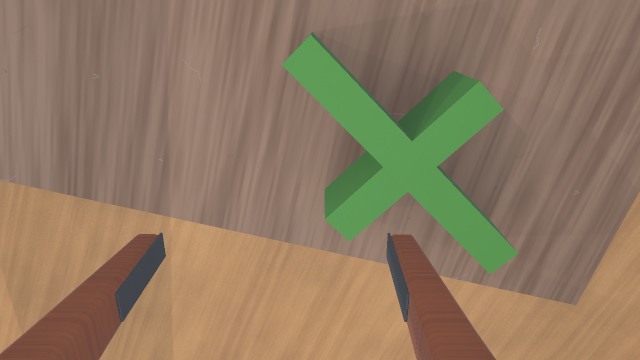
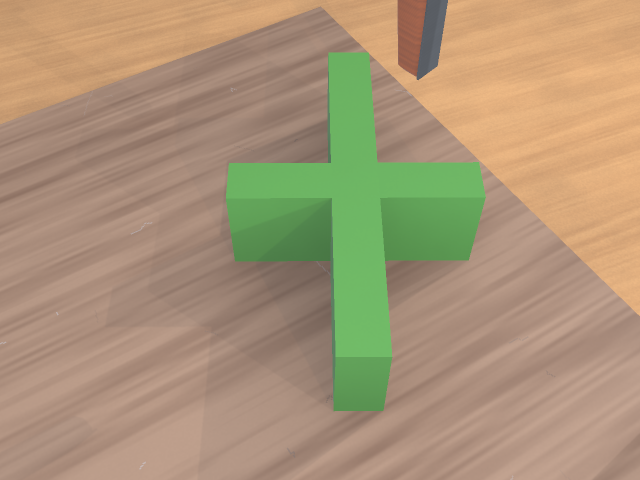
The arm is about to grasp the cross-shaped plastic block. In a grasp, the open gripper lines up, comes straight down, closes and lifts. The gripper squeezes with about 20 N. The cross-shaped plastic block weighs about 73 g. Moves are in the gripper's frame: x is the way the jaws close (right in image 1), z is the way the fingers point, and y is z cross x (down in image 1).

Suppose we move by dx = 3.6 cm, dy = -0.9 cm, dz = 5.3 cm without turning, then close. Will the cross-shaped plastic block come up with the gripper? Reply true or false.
true

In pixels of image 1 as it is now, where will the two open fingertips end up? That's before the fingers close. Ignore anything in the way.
[298, 158] and [459, 159]

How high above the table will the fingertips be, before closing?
2.3 cm

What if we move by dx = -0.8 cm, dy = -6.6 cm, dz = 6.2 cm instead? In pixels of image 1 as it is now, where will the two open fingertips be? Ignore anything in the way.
[177, 2] and [350, 2]

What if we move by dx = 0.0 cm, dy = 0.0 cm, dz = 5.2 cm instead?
[209, 180] and [368, 180]
